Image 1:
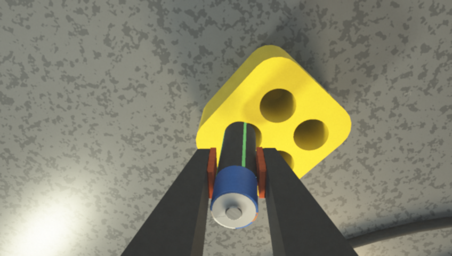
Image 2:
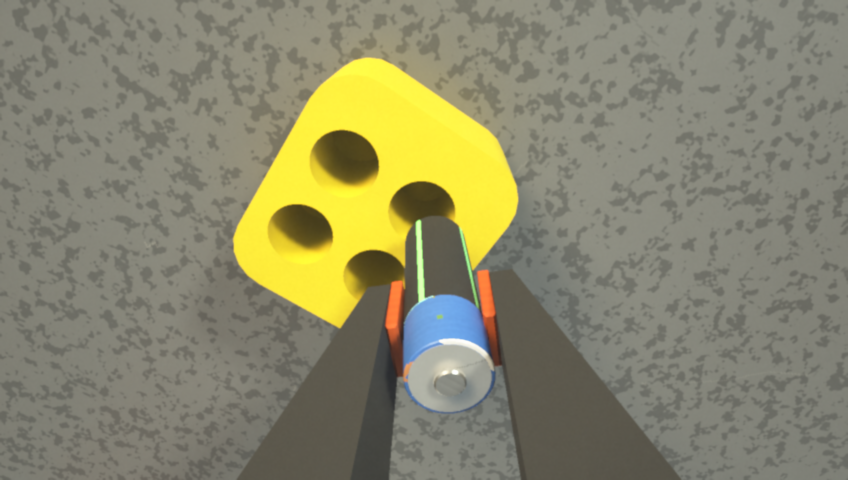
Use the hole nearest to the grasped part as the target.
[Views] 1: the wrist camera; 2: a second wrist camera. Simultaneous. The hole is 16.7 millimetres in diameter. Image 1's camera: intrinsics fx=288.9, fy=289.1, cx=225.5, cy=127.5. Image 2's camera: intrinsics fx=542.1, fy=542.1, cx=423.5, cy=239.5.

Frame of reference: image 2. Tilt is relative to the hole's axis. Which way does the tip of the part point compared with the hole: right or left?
Left
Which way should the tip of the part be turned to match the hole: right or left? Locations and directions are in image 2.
Right
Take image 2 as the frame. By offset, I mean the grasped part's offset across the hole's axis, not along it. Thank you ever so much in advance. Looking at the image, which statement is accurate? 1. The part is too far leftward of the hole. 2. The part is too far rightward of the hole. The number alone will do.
2
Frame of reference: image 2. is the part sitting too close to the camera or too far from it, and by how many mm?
too far from the camera, 4.6 mm
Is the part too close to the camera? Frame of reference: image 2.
No.
